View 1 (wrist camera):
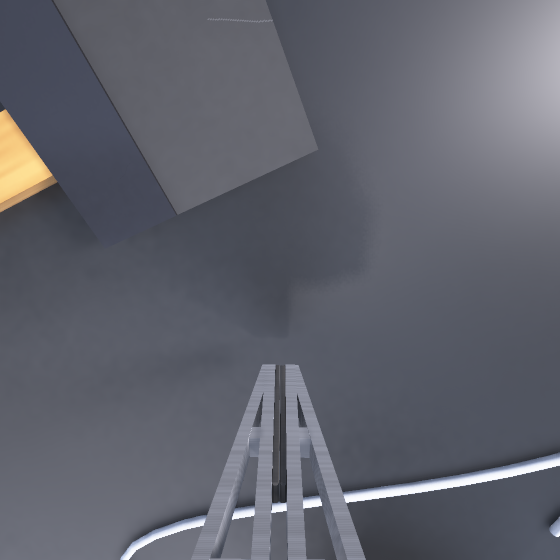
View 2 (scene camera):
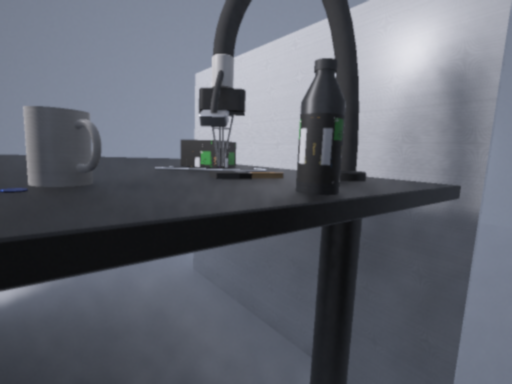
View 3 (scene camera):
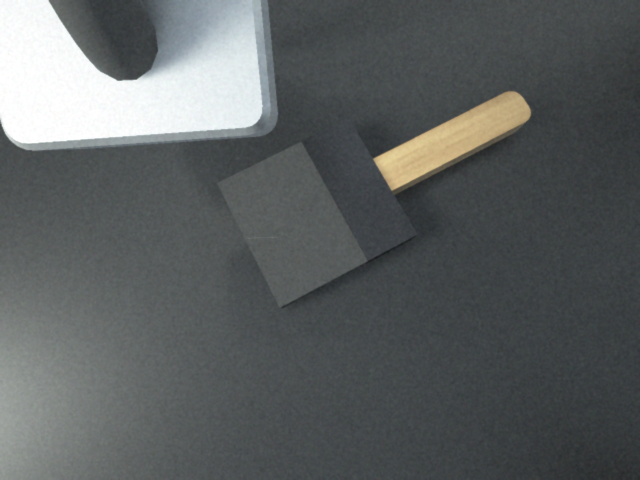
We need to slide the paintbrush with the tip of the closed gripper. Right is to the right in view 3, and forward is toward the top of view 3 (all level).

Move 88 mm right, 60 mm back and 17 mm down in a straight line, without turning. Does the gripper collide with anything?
Yes
